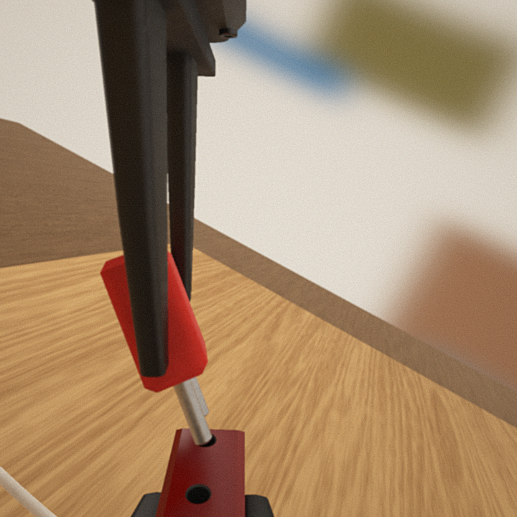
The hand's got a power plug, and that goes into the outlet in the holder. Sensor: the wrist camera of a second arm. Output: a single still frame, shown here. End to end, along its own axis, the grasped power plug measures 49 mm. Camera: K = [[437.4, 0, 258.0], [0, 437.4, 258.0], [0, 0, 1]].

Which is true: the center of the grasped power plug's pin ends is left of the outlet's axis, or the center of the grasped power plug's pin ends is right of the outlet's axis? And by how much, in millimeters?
0 mm

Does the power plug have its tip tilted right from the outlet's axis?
yes

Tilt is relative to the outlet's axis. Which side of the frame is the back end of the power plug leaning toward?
Left

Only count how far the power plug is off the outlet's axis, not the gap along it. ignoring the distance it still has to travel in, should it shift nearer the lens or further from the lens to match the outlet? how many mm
nearer the lens, 7 mm

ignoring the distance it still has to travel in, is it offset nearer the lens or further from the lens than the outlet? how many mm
further from the lens, 7 mm

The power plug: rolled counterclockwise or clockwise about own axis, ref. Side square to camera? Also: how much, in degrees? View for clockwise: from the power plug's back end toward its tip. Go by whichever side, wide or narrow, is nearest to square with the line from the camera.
clockwise, 6°

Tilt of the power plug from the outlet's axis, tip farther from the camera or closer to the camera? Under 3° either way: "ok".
closer

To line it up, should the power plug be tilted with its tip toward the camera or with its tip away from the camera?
Tilt it 16° with its tip away from the camera.

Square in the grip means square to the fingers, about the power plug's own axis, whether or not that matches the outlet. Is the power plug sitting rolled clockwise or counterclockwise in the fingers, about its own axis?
counterclockwise

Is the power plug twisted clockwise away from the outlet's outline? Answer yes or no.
No

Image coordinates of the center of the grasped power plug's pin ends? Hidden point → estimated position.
(203, 427)

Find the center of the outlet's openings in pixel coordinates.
(202, 464)

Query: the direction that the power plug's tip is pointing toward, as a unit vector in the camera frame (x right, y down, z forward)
[0.35, 0.94, 0.03]

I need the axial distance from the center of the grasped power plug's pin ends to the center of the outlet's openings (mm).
5 mm

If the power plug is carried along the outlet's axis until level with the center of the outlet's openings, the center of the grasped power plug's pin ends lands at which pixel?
(202, 444)
